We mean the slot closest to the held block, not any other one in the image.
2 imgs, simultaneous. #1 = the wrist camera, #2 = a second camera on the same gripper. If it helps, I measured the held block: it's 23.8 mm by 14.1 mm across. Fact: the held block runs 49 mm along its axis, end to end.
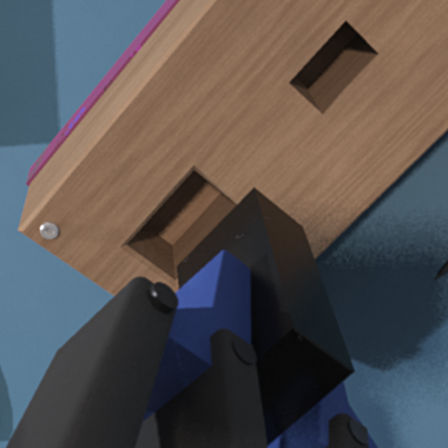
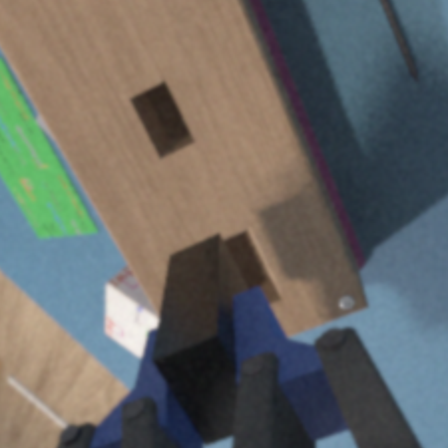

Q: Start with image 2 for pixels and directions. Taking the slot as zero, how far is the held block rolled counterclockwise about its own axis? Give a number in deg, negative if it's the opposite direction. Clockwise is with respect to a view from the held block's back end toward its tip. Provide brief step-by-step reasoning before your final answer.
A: Across its tip, its midline runs from (190, 292) to (239, 271)
Matched to the slot, that would run from (190, 292) to (239, 271)
So it's rolled about 0°
=> 0

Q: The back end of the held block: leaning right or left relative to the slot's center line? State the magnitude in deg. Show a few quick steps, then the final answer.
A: Tip at (215, 281)
30 mm back along its center line: (213, 343)
If it were straight, that would be at (206, 341)
The difference has a component of 7.0 px right
At about 4.53 px/mm, that's 7.0 / 4.53 = 1.5 mm
Its back end leans asin(1.5 / 30) = 3° that way, so its tip points left
=> Right, 3°

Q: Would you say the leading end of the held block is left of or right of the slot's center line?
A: Left

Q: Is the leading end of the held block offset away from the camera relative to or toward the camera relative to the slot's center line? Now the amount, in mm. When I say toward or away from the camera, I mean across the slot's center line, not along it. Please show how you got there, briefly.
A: Image 2: tip at (215, 281), slot at (241, 276)
Image 1: tip at (239, 246), slot at (184, 229)
Let g be the gap along the axis, d the offset away from image 2's camera, and s the offset to the right in image 2
s ≈ -7.2 mm
In image 2 it looks 1.7 mm out along the axis: 0.43 g + 0.9 d + 0.04 s = 1.7
In image 1 it looks 10.8 mm across the axis (right is positive): -0.98 d + 0.21 s = 10.8
Solving: g = 30.9 mm, d = -12.6 mm
=> Toward, 12.6 mm

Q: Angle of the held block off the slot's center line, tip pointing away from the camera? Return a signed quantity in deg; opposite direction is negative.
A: -1
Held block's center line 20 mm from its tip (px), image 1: (250, 298)
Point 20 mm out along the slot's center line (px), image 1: (189, 267)
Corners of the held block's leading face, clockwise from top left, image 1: (253, 186), (302, 226), (225, 300), (176, 265)
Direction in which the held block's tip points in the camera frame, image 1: [-0.11, -0.58, 0.81]
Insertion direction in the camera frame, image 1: [-0.11, -0.54, 0.84]
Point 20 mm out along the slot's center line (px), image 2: (239, 307)
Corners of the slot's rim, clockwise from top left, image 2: (199, 251), (247, 230), (281, 301), (235, 319)
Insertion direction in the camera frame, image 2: [0.07, -0.52, 0.85]
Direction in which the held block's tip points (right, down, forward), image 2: [0.02, -0.53, 0.85]
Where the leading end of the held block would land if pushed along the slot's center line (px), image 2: (222, 236)
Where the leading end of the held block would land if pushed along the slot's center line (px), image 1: (225, 187)
